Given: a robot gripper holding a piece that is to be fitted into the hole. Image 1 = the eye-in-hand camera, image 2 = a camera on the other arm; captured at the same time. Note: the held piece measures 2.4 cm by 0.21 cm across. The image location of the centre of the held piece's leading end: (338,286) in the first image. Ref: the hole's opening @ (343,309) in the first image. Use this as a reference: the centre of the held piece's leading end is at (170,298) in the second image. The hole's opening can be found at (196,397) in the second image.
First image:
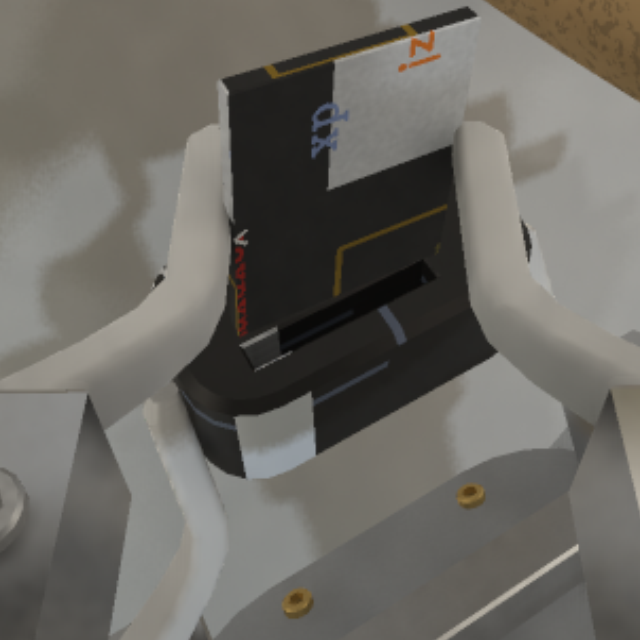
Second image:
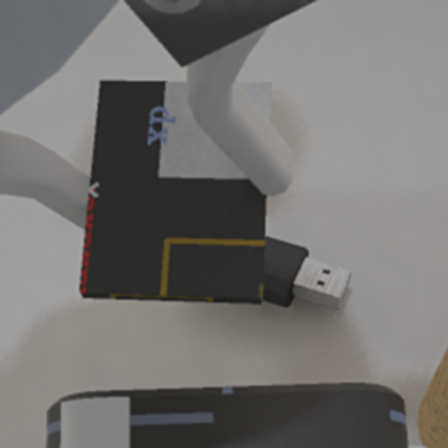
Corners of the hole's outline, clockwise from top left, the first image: (242,346), (423,257), (437,275), (254,367)
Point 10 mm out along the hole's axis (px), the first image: (342,260)
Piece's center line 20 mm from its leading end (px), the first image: (348,150)
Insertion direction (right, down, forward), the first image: [0.01, 0.72, 0.70]
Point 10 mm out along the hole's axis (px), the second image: (194,327)
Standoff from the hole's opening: 0.012 m
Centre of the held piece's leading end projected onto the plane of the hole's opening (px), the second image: (172,390)
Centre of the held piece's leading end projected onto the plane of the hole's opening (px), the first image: (340,348)
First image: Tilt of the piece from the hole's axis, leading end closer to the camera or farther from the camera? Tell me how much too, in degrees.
3° closer
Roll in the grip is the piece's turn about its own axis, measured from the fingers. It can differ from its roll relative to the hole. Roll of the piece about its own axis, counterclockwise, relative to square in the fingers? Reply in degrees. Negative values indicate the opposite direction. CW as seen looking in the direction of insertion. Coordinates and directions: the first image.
29
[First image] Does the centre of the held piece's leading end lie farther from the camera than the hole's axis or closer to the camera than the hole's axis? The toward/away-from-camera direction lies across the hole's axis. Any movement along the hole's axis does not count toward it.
Closer
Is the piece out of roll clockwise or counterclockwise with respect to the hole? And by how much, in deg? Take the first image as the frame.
1° clockwise
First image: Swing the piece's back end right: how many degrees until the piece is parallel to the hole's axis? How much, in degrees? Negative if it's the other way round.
-3
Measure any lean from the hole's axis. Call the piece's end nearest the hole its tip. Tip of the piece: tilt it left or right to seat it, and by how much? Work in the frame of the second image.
Right by 5°
